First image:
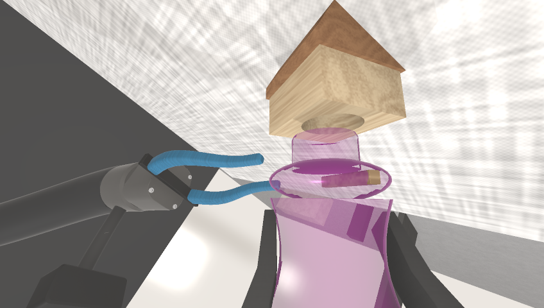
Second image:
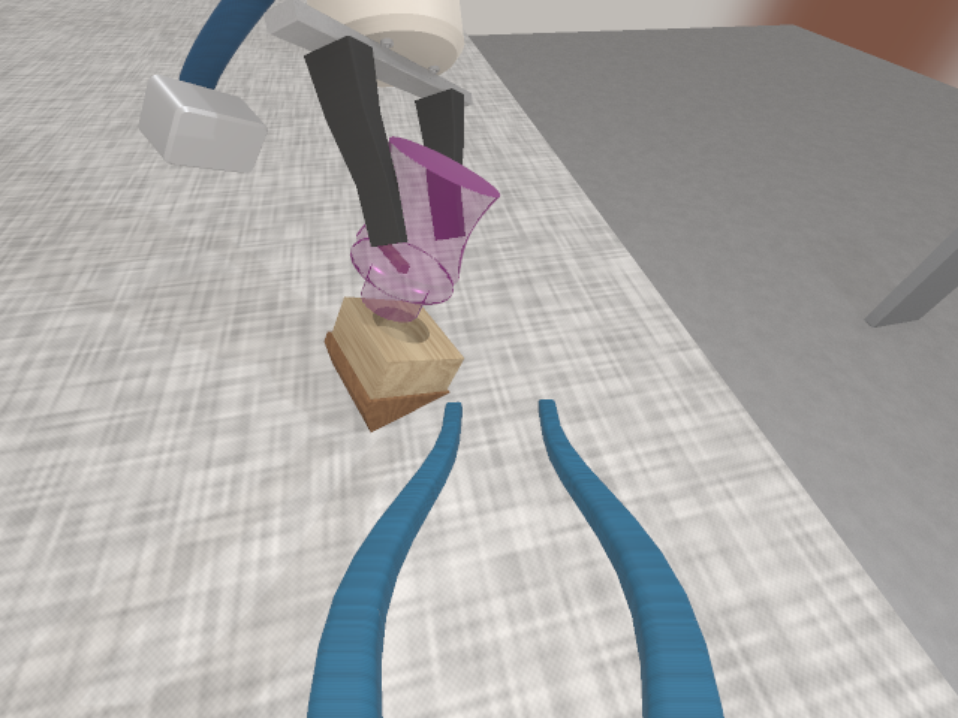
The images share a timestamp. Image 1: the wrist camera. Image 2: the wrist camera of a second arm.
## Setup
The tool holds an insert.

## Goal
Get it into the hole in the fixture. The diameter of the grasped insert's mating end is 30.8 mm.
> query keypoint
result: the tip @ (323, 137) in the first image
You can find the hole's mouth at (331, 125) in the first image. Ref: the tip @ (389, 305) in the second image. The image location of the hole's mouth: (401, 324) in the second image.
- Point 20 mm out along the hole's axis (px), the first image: (333, 162)
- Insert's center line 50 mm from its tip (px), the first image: (329, 247)
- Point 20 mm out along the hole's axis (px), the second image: (415, 293)
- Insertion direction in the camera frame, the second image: [-0.44, 0.76, 0.48]
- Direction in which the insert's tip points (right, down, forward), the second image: [-0.44, 0.76, 0.48]
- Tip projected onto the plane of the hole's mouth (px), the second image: (383, 319)
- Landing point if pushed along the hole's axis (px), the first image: (322, 120)

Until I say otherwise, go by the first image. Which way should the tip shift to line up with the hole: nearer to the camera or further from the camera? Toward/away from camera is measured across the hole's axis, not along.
Further

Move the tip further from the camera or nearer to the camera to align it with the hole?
Further

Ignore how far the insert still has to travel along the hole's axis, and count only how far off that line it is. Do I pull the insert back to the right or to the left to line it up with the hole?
right

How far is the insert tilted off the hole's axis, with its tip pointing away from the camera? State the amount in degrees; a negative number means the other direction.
0
